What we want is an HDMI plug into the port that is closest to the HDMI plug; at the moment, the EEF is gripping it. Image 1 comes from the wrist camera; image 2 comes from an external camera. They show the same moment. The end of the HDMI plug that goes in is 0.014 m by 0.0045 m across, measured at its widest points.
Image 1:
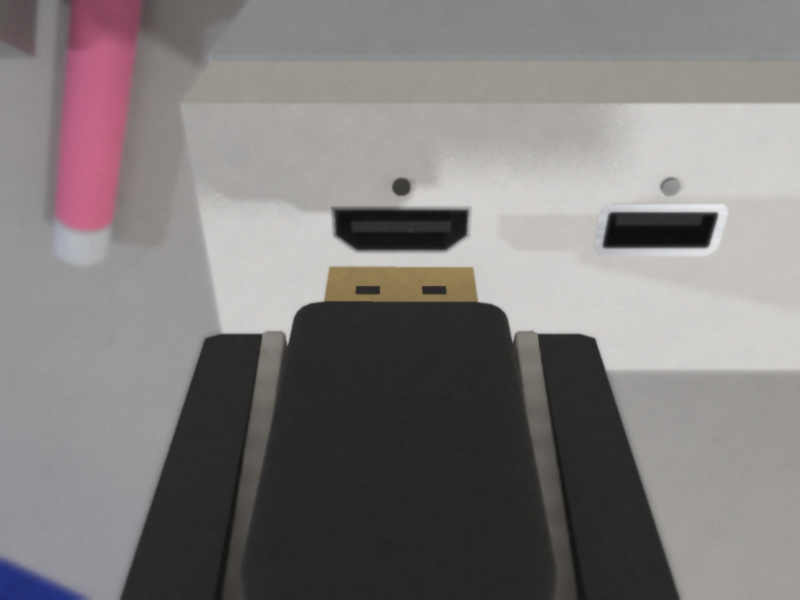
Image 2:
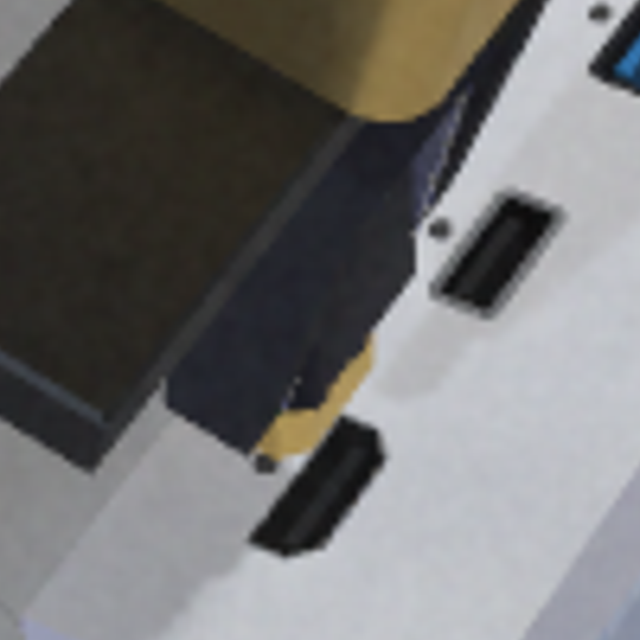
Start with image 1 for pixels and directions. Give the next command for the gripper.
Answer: It's lined up and straight, so slide it straight in.
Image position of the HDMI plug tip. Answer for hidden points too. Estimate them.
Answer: (401,284)
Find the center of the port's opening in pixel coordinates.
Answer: (401,230)
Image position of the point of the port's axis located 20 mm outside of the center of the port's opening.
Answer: (401,341)
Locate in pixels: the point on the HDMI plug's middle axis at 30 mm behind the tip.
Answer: (399,544)
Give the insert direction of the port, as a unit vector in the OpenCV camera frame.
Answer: [0.00, -0.58, 0.82]
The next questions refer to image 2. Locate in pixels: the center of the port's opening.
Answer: (324,490)
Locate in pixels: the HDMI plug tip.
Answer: (318,399)
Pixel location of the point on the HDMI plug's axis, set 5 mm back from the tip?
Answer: (316,356)
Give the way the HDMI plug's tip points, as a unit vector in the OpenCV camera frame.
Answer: [0.06, 0.73, 0.68]
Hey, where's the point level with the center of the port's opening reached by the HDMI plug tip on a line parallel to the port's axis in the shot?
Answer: (324,490)
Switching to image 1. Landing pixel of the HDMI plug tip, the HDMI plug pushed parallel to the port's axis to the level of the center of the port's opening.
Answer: (401,229)
